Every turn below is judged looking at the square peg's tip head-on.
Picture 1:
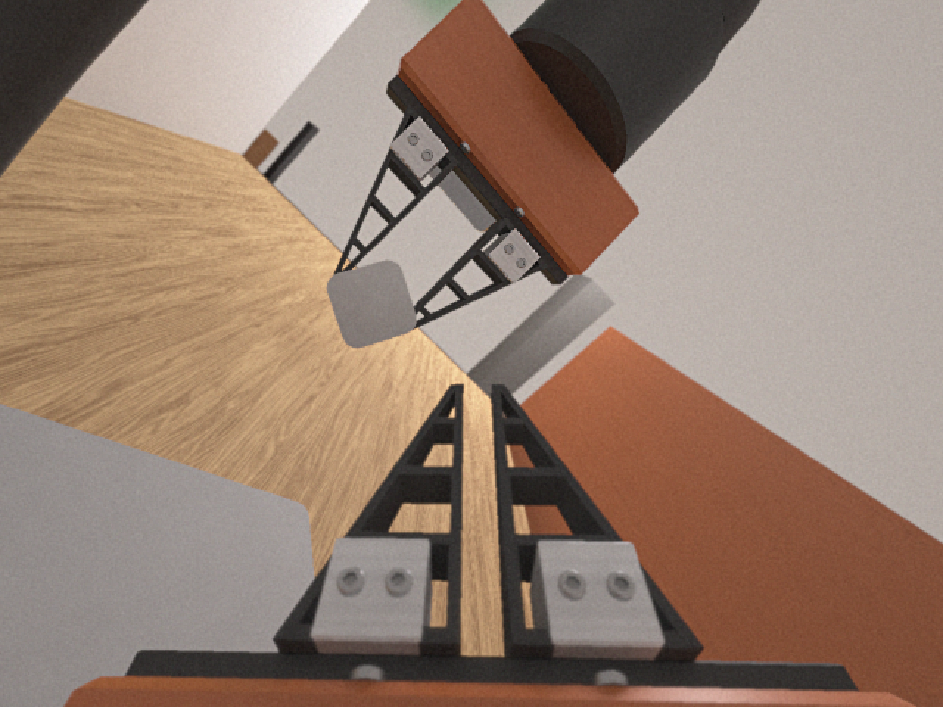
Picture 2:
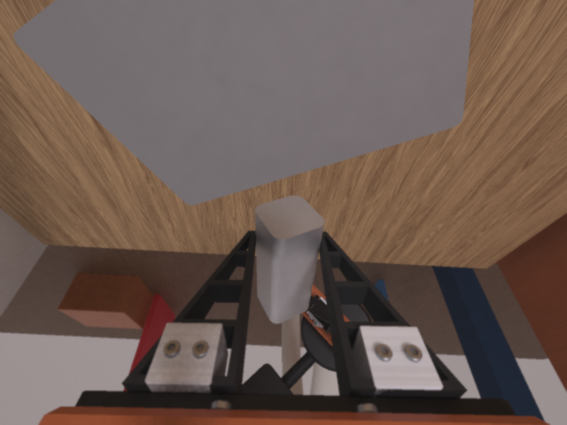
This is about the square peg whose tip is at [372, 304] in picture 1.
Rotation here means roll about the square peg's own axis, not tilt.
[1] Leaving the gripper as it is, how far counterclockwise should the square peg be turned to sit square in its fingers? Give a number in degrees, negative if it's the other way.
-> +28
